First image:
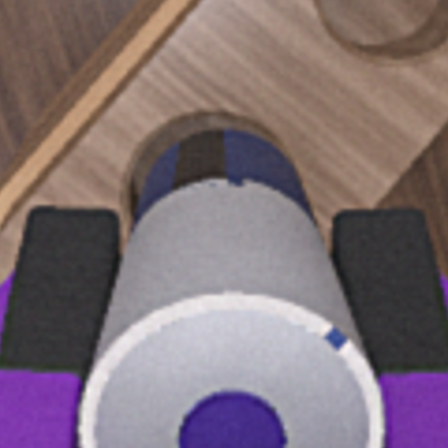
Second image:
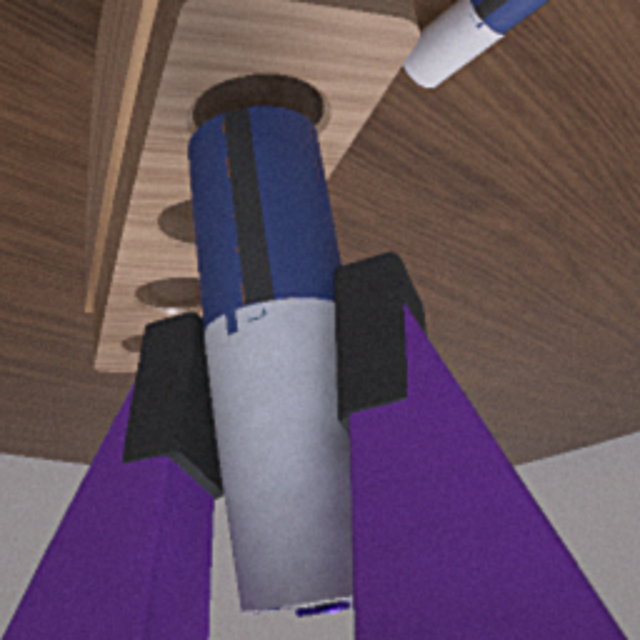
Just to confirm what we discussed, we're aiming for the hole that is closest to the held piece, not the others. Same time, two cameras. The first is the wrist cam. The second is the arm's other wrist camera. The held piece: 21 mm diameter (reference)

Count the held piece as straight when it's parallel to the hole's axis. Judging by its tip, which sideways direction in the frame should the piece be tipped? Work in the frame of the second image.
Right

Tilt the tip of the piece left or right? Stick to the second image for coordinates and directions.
Right
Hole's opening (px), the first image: (211, 198)
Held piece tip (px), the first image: (222, 209)
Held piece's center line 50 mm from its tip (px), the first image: (228, 341)
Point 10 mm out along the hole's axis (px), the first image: (214, 217)
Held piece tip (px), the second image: (252, 143)
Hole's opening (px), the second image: (259, 118)
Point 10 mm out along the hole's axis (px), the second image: (263, 171)
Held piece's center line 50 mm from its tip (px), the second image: (298, 457)
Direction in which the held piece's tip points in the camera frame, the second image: [-0.17, -0.88, 0.44]
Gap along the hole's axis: 5 mm
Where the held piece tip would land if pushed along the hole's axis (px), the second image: (251, 120)
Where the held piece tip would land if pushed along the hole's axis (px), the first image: (221, 200)

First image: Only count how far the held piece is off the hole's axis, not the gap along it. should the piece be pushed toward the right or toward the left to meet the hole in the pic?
toward the left

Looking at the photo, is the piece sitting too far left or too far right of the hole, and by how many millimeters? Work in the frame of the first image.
Too far right, 1 mm
